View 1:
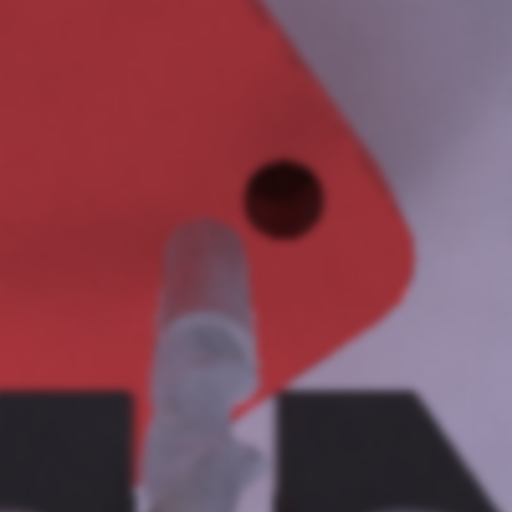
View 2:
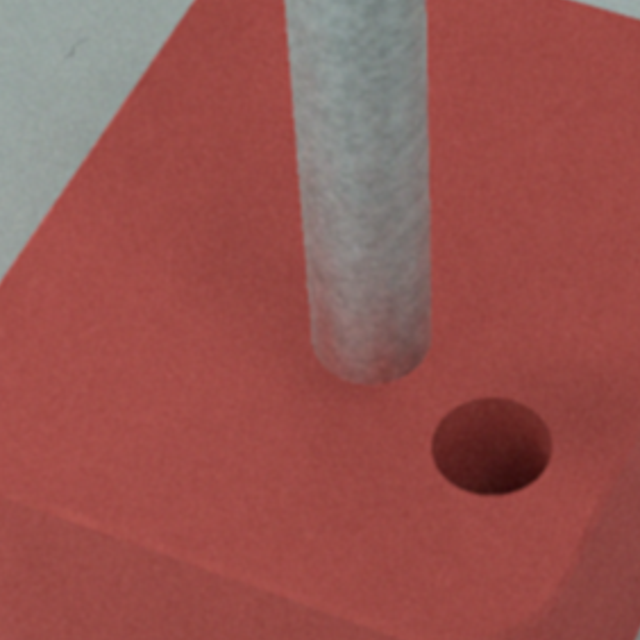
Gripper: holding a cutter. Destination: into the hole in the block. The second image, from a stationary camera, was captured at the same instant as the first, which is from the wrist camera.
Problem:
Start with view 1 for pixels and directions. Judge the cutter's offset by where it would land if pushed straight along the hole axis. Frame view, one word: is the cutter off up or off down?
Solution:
down

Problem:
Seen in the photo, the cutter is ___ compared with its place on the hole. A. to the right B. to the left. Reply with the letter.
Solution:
B

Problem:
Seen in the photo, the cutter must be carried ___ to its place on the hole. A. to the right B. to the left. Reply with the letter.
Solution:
A
